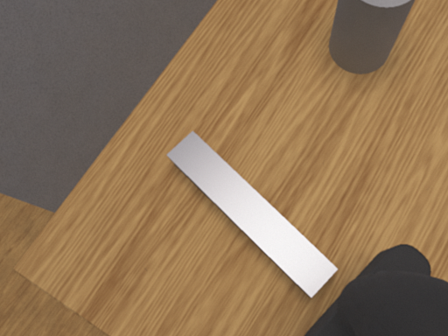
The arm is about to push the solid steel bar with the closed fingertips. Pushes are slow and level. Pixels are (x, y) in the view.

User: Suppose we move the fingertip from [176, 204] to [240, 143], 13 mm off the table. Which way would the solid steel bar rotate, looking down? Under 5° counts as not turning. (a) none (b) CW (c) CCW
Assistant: b
